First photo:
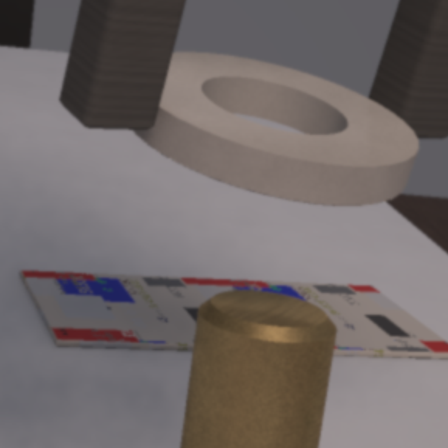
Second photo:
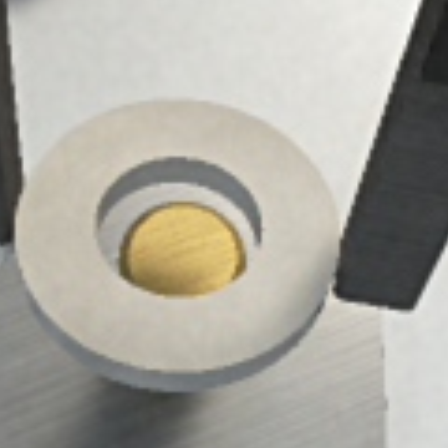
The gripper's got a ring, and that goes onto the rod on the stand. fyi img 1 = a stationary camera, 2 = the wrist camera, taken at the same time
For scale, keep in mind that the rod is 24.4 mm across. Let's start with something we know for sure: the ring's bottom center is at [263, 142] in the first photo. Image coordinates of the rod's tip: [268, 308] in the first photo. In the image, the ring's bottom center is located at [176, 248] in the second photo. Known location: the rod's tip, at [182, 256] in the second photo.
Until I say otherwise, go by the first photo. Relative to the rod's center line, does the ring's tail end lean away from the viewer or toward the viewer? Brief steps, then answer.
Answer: Bottom at [263, 142]
10 mm back along its center line: [278, 89]
If it were straight, that would be at [271, 86]
The difference has a component of 1.1 px toward the viewer
At about 0.72 px/mm, that's 1.1 / 0.72 = 1.5 mm
Its tail end leans asin(1.5 / 10) = 9° that way, so its bottom points away from the viewer
Final answer: Toward

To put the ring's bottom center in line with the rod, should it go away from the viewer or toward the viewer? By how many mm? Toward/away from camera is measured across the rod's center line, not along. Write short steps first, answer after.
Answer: The first photo: bottom at [263, 142], rod at [268, 308]
The second photo: bottom at [176, 248], rod at [182, 256]
Let g be the gap along the axis, d the offset away from the first photo's camera, and s the offset to the right in the first photo
s ≈ -5.0 mm
In the first photo it looks 28.8 mm out along the axis: 0.96 g + 0.29 d = 28.8
In the second photo it looks 1.2 mm out along the axis: 0.34 g - 0.7 d + 0.63 s = 1.2
Solving: g = 27.8 mm, d = 7.3 mm
Final answer: Toward, 7.3 mm

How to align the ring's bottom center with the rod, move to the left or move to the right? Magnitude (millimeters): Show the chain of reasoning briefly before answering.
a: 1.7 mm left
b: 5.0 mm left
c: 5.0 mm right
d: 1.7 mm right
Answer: Bottom at [263, 142], rod at [268, 308]
Gap along the axis ≈ 27.9 mm
Pushed straight on, it lands at [242, 292]
Its miss has a component of 28.1 px to the left
Scale that way ≈ 5.66 px/mm
Offset = 28.1 / 5.66 = 5.0 mm
Final answer: c

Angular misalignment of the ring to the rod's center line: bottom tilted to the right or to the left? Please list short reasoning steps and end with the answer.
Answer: Bottom at [263, 142]
10 mm back along its center line: [278, 89]
If it were straight, that would be at [271, 86]
The difference has a component of 8.0 px to the right
At about 5.79 px/mm, that's 8.0 / 5.79 = 1.4 mm
Its tail end leans asin(1.4 / 10) = 8° that way, so its bottom points to the left
Final answer: Left

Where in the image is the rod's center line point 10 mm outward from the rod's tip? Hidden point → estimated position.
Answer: [276, 253]

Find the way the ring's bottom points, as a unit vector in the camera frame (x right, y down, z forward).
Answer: [-0.21, 0.90, 0.39]

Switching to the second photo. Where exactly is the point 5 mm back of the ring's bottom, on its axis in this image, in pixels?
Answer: [177, 232]

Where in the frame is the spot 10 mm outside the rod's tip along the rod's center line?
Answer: [184, 237]

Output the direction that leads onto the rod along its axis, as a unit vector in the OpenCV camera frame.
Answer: [-0.16, 0.16, 0.97]

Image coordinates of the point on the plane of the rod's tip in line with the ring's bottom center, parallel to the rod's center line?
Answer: [172, 299]

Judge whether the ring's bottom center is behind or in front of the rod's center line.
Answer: In front

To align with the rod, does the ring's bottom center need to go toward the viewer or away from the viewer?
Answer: Away
